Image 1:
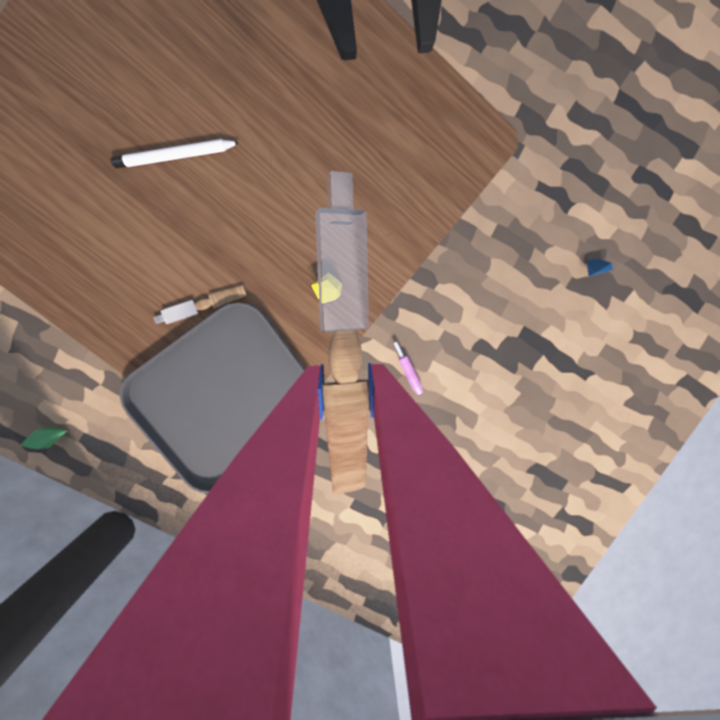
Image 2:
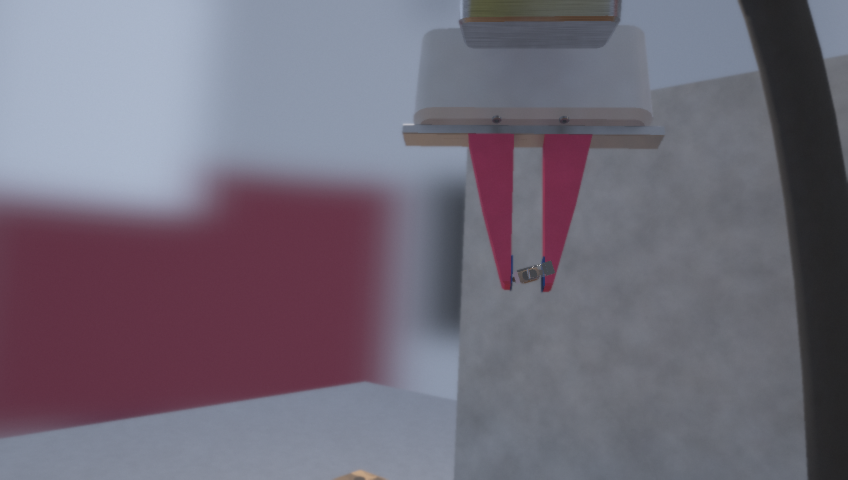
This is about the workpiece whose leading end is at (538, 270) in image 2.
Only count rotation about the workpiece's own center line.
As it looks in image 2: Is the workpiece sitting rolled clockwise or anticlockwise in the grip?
anticlockwise
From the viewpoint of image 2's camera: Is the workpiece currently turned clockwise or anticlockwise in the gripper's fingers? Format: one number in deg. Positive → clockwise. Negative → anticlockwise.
-19
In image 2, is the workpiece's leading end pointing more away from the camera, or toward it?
toward
